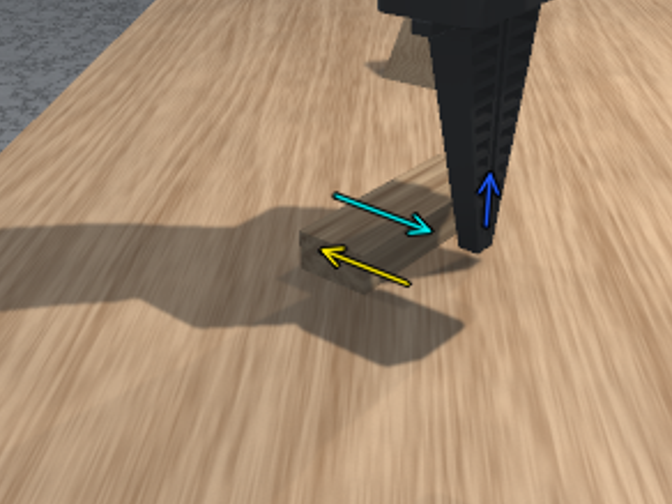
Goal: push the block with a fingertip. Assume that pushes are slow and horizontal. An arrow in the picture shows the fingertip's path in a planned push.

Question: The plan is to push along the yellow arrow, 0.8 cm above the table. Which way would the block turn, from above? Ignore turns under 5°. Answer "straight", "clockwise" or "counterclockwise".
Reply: clockwise
